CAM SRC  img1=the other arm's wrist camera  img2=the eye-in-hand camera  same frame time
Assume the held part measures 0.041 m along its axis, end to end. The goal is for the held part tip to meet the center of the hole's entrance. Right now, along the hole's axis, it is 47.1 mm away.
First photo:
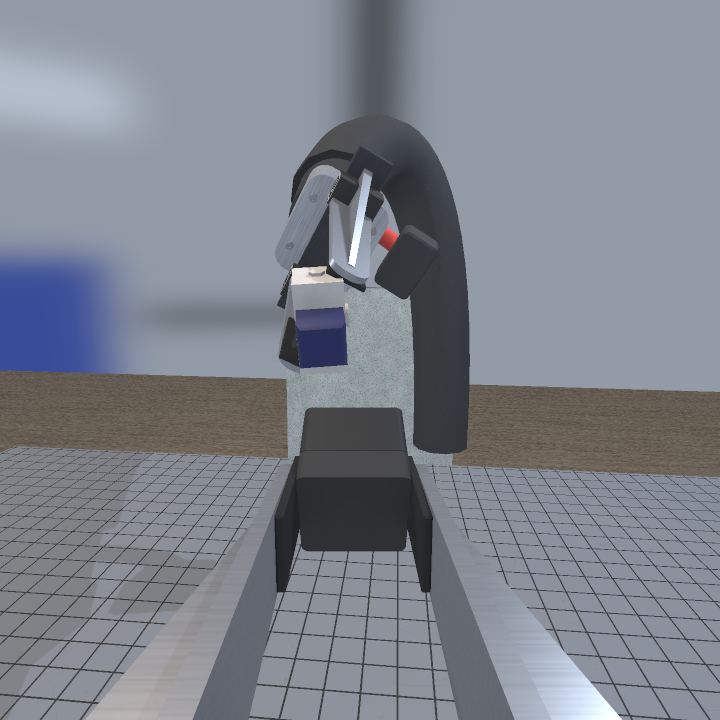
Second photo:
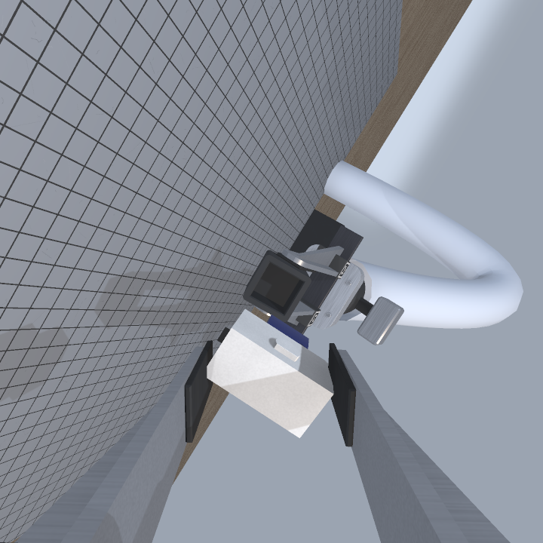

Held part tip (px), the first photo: (322, 348)
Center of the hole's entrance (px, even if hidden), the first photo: (353, 444)
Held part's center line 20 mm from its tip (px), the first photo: (320, 328)
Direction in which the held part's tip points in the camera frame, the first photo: [0.09, 0.47, -0.88]
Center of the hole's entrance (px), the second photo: (276, 288)
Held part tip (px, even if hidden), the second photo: (279, 340)
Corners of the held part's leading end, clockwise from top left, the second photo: (273, 317), (304, 336), (284, 364), (255, 344)
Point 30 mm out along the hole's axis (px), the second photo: (277, 301)
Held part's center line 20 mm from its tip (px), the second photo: (273, 358)
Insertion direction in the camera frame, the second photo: [0.02, -0.17, 0.98]
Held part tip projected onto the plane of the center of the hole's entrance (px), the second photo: (278, 313)
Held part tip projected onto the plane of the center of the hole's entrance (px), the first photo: (314, 425)
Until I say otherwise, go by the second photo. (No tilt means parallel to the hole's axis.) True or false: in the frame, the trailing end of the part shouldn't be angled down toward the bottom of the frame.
True
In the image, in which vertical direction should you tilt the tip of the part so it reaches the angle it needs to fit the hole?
Down
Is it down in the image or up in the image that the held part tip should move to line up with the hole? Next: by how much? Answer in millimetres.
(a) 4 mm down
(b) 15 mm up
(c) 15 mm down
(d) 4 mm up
b
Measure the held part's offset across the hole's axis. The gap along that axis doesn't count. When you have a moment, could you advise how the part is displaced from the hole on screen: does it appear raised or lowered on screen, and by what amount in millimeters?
Lowered, 15 mm
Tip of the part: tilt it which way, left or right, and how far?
7° to the left
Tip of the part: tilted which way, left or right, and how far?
7° to the right
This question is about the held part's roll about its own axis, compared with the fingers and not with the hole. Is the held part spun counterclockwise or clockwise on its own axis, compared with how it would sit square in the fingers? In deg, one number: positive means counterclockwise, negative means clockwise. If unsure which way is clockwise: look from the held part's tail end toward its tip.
-31
